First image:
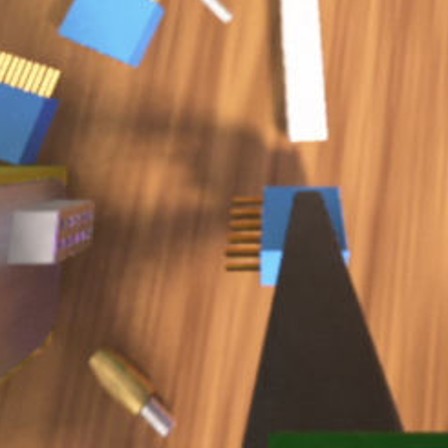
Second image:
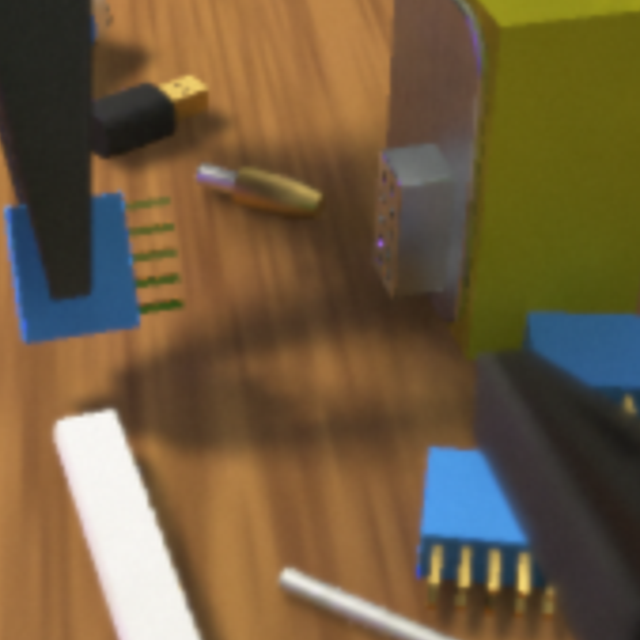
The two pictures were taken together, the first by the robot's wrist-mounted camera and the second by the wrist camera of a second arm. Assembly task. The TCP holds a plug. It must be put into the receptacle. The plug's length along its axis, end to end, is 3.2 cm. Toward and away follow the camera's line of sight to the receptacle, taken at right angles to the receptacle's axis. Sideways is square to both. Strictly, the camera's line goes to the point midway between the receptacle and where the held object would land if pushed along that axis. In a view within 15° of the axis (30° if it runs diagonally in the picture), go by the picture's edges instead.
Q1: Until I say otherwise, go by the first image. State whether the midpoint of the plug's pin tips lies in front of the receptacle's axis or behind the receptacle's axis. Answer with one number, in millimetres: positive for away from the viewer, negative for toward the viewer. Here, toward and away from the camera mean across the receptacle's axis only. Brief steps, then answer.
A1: The first image: leading end at (229, 232), receptacle at (76, 229)
The second image: leading end at (174, 251), receptacle at (385, 225)
Let g be the gap along the axis, d the offset away from the first image's camera, and s the offset downward in the first image
s ≈ 0.8 mm
In the first image it looks 40.9 mm out along the axis: 0.94 g + 0.34 d = 40.9
In the second image it looks -1.0 mm across the axis (down is positive): 0.71 d - 0.7 s = -1.0
Solving: g = 43.7 mm, d = -0.6 mm
Answer: -0.6
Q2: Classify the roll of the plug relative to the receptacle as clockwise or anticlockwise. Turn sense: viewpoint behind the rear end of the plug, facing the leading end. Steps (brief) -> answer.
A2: Across its leading end, its midline runs from (229, 223) to (230, 241)
Matched to the receptacle, that would run from (230, 220) to (229, 245)
So it's rolled about 33° anticlockwise
Answer: anticlockwise
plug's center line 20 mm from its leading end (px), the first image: (300, 232)
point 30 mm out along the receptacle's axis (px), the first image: (181, 229)
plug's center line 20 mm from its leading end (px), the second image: (74, 266)
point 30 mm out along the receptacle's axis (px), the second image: (242, 246)
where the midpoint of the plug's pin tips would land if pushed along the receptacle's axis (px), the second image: (384, 220)
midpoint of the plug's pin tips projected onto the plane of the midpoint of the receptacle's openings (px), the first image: (75, 232)
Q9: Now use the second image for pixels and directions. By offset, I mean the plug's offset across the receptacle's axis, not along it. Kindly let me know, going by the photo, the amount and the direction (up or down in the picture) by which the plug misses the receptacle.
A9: Up, 1.0 mm
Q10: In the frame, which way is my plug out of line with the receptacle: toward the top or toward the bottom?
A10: top
